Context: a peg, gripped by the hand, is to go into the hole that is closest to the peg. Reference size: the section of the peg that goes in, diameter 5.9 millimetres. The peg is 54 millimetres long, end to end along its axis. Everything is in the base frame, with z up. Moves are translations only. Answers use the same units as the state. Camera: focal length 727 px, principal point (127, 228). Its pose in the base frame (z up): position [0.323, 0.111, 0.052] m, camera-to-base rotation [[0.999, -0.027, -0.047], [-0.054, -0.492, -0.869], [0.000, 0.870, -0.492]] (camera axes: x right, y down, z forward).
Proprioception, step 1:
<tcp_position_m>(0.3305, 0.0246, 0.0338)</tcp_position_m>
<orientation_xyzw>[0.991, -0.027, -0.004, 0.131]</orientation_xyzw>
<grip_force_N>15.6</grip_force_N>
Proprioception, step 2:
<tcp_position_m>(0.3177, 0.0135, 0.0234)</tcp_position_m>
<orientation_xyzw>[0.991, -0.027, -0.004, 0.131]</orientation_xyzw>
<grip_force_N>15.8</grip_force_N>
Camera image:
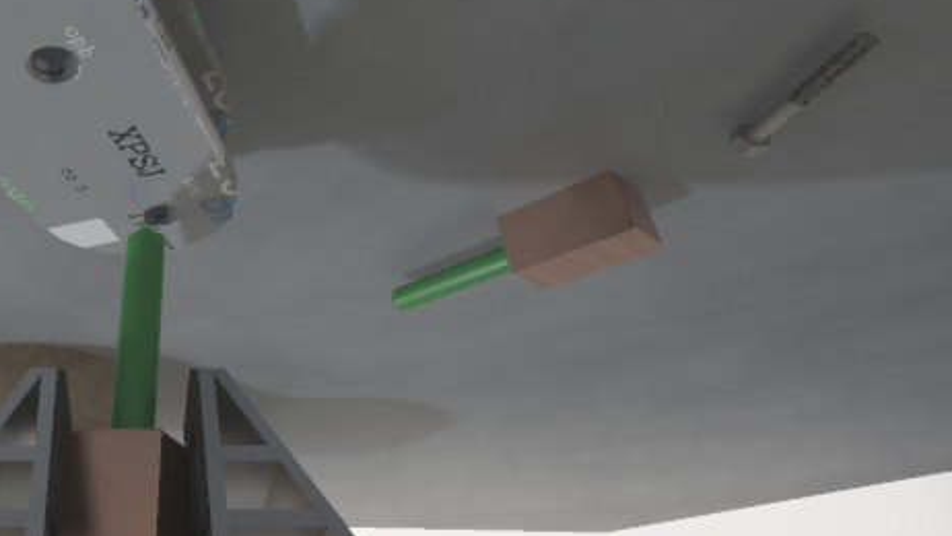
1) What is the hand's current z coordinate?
0.0234
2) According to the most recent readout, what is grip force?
15.8 N
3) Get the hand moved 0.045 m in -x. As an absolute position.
(0.2727, 0.0135, 0.0234)
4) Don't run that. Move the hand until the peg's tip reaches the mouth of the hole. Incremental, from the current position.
(0.0026, -0.0020, -0.0044)
